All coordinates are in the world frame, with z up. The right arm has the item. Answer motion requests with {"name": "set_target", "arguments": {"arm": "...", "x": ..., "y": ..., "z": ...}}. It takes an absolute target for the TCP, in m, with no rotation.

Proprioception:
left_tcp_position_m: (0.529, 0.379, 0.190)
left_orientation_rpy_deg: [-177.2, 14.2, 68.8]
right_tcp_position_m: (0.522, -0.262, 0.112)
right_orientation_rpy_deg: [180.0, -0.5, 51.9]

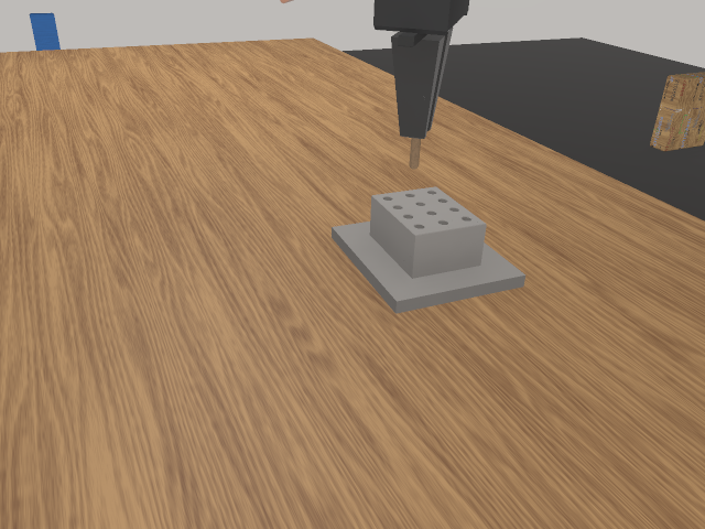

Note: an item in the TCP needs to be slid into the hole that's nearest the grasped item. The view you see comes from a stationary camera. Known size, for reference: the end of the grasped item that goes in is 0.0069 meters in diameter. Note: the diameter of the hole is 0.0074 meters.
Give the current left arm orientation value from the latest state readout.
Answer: [-177.2, 14.2, 68.8]

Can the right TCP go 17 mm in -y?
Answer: {"name": "set_target", "arguments": {"arm": "right", "x": 0.522, "y": -0.279, "z": 0.112}}
